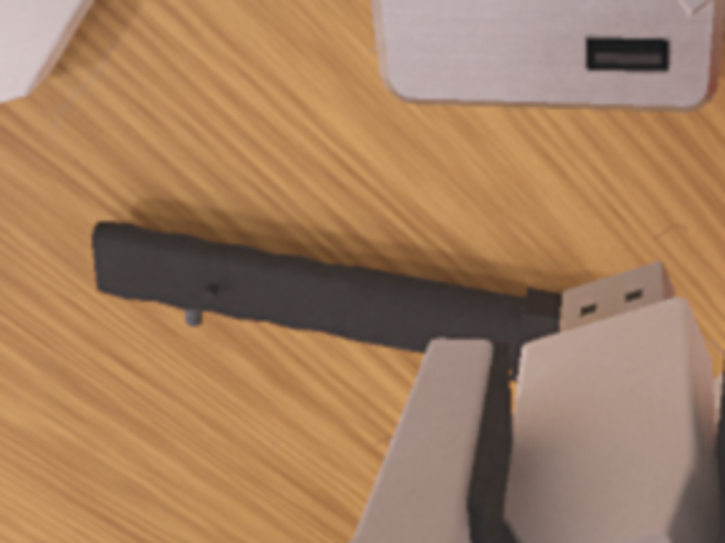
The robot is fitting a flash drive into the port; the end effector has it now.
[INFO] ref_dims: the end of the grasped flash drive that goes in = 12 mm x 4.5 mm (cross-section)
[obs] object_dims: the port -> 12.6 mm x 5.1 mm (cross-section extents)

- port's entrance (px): [627, 54]
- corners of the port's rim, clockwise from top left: [585, 36], [671, 38], [669, 72], [585, 70]
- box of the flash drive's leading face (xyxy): [562, 258, 675, 321]
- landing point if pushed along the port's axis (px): [624, 93]

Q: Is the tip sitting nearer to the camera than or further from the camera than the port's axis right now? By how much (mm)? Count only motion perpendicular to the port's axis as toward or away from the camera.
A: further, 6.0 mm

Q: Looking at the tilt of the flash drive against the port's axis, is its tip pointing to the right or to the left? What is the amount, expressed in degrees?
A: 0 degrees

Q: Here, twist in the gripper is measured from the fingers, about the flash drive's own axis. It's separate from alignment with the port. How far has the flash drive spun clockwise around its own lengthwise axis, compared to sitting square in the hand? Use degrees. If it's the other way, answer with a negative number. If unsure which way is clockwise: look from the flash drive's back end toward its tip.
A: -22

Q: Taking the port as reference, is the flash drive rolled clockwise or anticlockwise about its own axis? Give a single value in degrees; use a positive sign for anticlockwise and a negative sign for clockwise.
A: +22

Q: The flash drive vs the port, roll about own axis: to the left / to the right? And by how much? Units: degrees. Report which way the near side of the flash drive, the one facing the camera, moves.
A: left, 22 degrees
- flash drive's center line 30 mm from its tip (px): [614, 467]

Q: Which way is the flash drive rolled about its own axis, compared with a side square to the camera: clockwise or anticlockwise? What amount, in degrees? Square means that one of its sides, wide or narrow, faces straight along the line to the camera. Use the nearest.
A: anticlockwise, 22 degrees
